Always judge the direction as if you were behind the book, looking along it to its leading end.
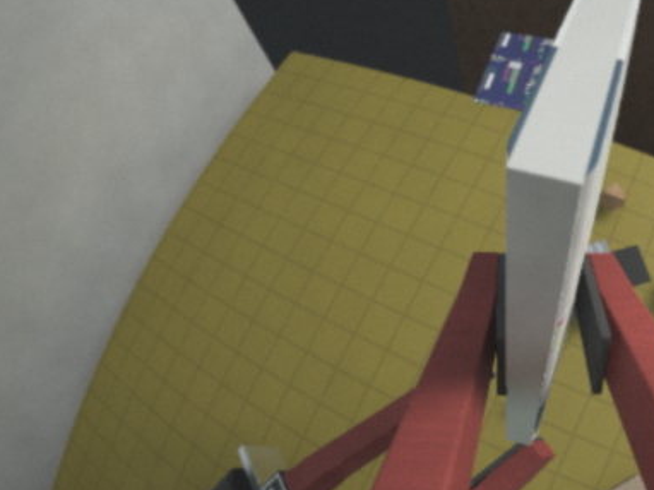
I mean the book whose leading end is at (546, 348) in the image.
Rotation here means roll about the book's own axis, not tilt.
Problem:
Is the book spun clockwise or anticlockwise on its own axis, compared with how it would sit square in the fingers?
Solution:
clockwise
